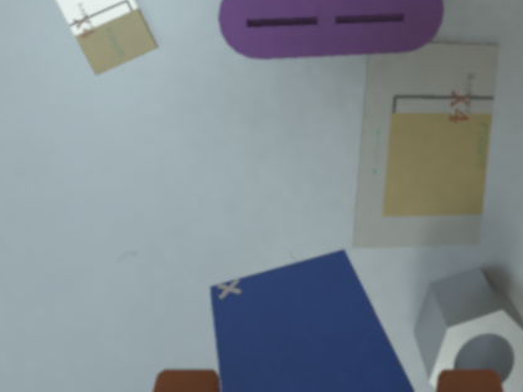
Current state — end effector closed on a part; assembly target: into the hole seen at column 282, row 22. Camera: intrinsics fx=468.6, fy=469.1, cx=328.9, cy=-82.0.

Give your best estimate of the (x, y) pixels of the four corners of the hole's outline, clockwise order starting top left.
x=246, y=19, x=318, y=16, x=318, y=24, x=246, y=27
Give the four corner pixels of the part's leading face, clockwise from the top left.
x=209, y=285, x=343, y=248, x=343, y=258, x=210, y=297
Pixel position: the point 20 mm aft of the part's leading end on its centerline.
x=314, y=386
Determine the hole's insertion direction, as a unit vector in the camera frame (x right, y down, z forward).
[-0.13, -0.08, 0.99]
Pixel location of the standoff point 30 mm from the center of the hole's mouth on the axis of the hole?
x=285, y=53
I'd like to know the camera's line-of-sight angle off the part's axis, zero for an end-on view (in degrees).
43°
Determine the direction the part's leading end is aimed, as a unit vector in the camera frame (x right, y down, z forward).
[-0.33, -0.07, 0.94]
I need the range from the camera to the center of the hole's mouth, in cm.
16.7 cm
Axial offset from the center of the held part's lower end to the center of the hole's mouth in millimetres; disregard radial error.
82 mm
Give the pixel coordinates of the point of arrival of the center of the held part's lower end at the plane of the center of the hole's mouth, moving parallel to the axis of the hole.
x=274, y=77
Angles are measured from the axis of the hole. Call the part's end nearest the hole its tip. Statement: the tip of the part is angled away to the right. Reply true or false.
false
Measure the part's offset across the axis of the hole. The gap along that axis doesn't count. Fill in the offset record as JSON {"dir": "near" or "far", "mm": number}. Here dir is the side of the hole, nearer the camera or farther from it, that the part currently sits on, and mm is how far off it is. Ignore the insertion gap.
{"dir": "far", "mm": 19}
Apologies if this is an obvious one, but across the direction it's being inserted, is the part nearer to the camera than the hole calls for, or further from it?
further
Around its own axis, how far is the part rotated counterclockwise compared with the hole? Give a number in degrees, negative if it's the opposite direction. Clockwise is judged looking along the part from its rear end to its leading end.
0
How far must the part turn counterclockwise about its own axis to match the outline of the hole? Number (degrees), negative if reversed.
0
